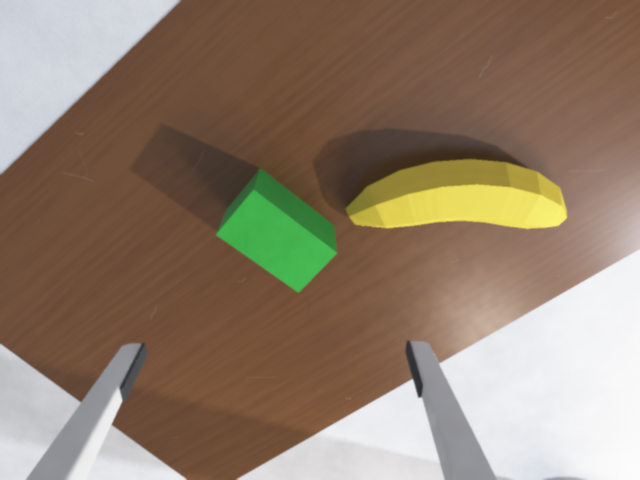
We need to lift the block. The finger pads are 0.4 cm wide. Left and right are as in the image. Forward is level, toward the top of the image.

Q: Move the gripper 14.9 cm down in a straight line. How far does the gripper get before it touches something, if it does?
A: About 12.1 cm
